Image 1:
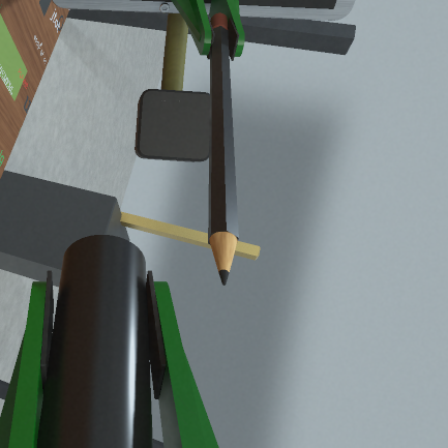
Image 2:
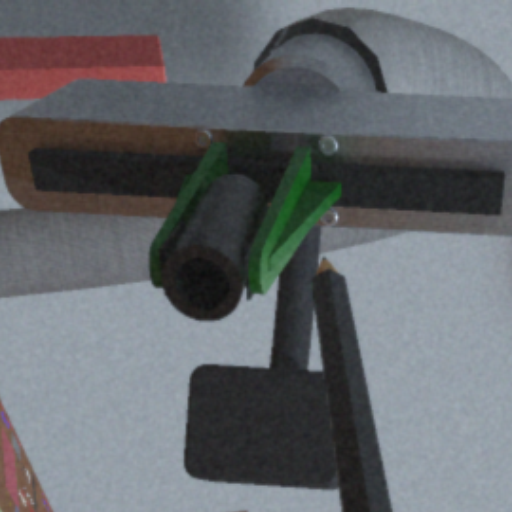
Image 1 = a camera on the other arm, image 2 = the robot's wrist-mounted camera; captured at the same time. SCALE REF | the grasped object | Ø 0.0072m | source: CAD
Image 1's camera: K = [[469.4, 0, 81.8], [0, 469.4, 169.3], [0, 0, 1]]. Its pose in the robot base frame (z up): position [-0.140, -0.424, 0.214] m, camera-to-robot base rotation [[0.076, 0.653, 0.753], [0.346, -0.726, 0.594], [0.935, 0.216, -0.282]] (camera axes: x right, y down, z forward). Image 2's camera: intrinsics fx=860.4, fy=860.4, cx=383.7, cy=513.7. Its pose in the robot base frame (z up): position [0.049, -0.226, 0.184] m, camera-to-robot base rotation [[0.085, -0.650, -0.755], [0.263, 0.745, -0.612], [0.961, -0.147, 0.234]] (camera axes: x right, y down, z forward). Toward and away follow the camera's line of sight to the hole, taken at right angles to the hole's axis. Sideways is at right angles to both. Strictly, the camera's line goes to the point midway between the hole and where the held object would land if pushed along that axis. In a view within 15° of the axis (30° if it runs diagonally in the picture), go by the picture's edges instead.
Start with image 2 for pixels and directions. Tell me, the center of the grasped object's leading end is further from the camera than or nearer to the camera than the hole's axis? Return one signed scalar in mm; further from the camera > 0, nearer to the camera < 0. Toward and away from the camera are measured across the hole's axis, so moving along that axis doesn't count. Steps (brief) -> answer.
Image 2: leading end at (324, 258), hole at (202, 284)
Image 1: leading end at (224, 284), hole at (104, 263)
Let g be the gap along the axis, d the offset away from image 2's camera, and s the offset to the right in image 2
s ≈ 21.4 mm
In image 2 it looks -15.2 mm out along the axis: 0.43 g + 0.9 d - 0.12 s = -15.2
In image 1 it looks -2.6 mm out along the axis: 0.75 g + 0.62 d + 0.23 s = -2.6
Solving: g = 2.6 mm, d = -15.3 mm
Answer: -15.3
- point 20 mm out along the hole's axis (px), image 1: (107, 198)
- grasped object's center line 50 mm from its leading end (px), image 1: (221, 142)
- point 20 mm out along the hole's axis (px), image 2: (183, 326)
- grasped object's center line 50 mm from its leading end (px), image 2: (347, 395)
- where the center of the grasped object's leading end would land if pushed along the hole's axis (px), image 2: (324, 253)
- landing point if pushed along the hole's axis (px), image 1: (226, 294)
